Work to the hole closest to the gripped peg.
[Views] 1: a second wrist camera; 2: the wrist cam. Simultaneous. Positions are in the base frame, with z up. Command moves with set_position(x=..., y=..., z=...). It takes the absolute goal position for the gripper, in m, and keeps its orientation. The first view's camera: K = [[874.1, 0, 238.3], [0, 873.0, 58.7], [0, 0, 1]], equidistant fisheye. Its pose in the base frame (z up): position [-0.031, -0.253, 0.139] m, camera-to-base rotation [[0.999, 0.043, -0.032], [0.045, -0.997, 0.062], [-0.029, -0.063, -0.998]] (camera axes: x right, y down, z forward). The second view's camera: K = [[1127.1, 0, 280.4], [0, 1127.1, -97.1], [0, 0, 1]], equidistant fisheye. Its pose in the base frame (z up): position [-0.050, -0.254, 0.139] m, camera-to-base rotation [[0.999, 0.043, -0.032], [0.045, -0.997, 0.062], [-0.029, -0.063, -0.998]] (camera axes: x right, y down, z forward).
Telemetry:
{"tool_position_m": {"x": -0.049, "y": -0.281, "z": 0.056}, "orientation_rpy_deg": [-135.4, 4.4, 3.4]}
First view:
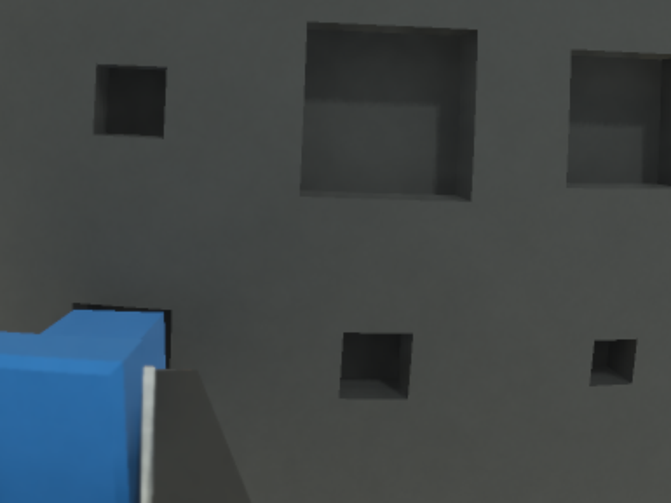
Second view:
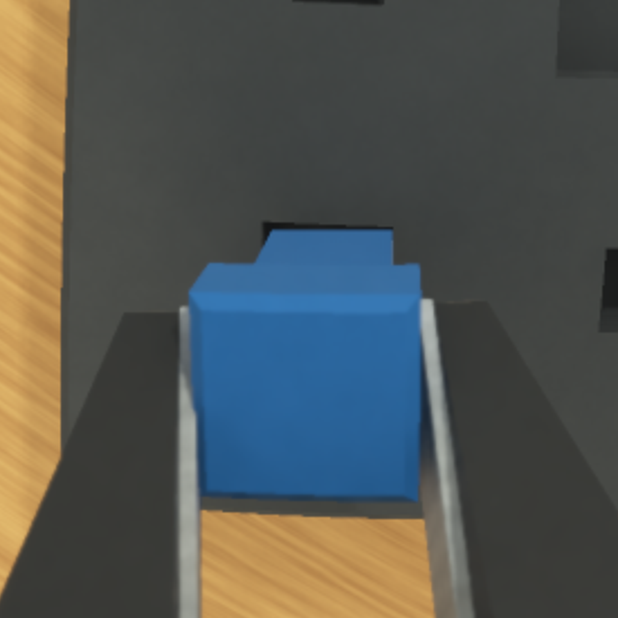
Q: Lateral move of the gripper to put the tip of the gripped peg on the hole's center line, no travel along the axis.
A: set_position(x=-0.050, y=-0.282, z=0.056)
